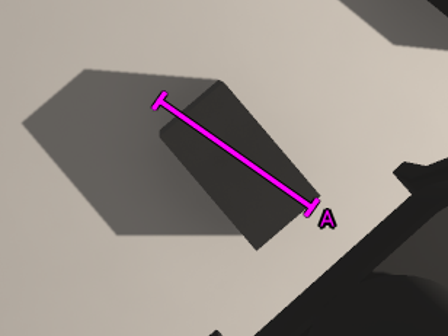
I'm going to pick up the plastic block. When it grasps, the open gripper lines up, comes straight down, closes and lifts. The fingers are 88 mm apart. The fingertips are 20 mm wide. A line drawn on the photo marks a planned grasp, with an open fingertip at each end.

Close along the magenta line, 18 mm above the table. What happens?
It's held firmly, and lifts cleanly.
